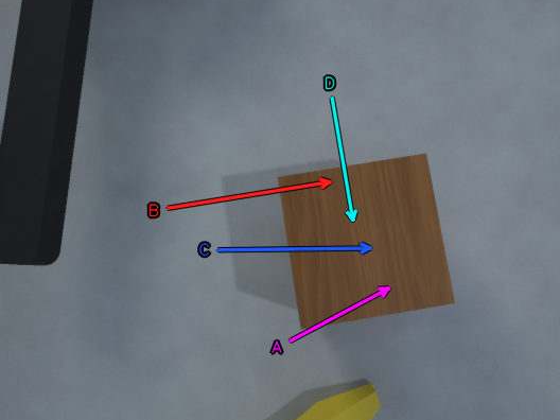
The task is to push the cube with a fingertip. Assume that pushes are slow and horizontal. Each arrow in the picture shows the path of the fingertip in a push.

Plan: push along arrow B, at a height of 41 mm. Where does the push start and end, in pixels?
From (168, 208) to (329, 182)

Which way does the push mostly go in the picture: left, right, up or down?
right

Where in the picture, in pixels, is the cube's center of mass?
(360, 244)

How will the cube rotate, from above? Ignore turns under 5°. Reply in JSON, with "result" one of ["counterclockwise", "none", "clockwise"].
{"result": "clockwise"}
